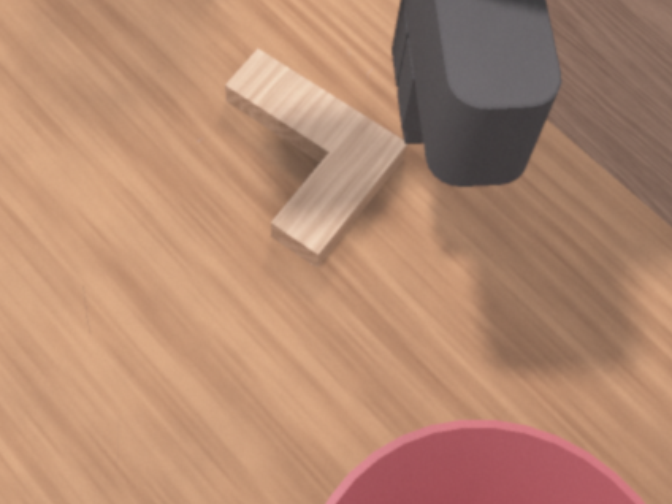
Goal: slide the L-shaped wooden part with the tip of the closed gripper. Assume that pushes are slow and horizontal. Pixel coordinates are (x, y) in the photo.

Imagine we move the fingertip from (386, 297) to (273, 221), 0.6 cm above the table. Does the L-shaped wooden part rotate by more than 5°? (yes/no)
yes
